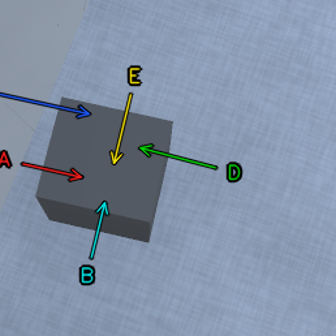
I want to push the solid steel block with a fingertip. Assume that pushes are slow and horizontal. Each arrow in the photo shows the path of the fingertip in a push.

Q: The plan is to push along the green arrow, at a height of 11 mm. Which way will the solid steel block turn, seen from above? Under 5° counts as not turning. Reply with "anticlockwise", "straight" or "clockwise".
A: anticlockwise
